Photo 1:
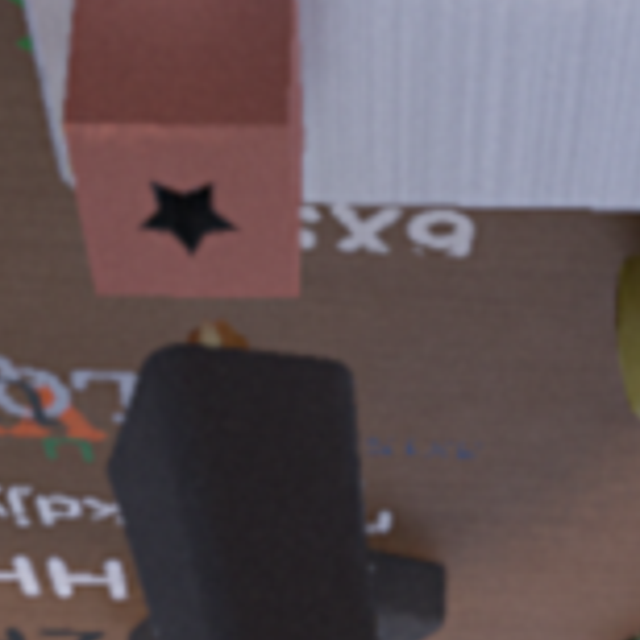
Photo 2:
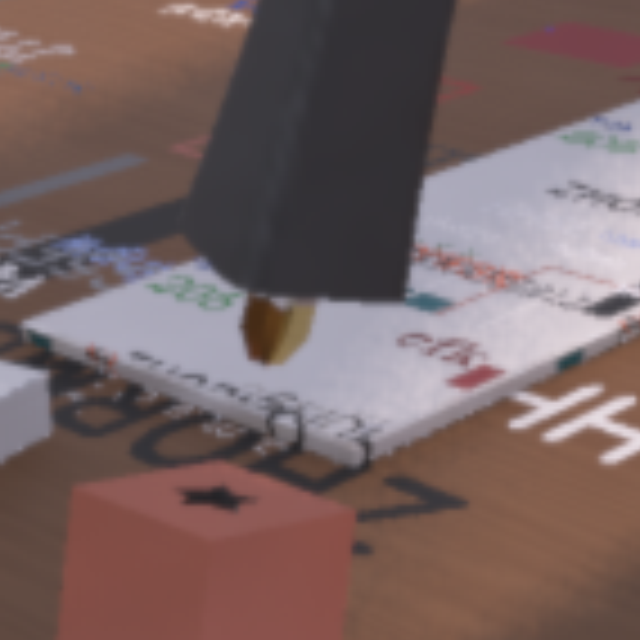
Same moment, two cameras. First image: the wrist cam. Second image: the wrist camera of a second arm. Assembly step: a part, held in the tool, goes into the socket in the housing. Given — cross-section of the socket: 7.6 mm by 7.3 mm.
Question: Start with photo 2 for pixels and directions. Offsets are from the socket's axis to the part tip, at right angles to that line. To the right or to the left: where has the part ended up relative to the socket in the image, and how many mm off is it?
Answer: To the right, 3 mm
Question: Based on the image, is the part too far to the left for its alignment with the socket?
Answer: No
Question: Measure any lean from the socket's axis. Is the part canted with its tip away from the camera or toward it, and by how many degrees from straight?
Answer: Tip away from the camera, 9°
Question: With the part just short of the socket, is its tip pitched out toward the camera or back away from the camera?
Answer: Back away from the camera
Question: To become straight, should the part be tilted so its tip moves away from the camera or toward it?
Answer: It should be tilted so its tip moves toward the camera.
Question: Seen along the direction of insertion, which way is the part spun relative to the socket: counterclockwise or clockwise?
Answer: It's spun clockwise.
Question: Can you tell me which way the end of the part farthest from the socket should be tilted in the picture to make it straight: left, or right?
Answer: Left
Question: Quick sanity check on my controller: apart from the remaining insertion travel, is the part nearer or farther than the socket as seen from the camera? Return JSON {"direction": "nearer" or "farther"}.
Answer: {"direction": "nearer"}
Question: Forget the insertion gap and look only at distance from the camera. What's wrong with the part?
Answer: Too close to the camera.
